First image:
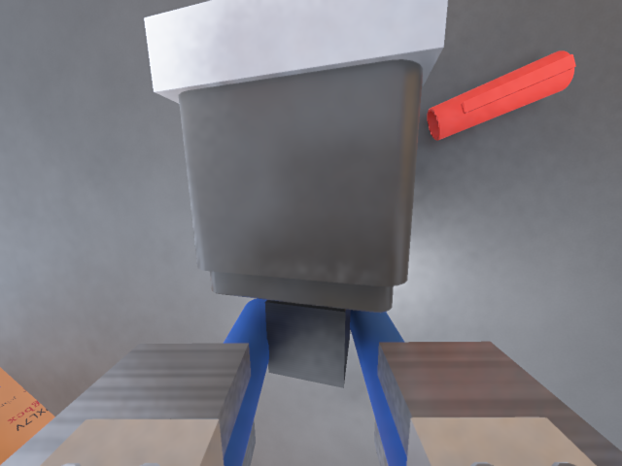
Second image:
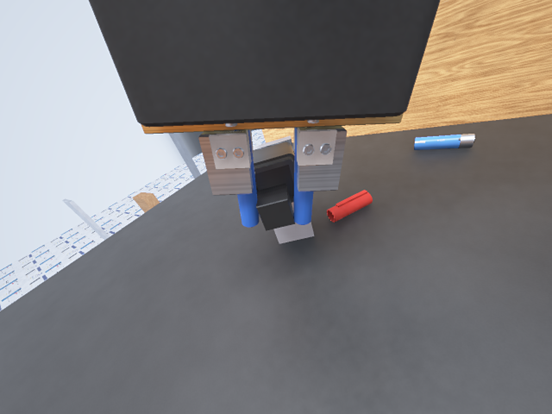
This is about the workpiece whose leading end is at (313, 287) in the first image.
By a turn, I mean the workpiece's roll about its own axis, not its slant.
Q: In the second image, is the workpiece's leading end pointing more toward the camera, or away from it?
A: Away
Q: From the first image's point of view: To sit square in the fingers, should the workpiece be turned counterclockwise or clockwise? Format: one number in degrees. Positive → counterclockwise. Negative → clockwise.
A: 14
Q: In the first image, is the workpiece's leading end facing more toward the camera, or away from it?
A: Toward
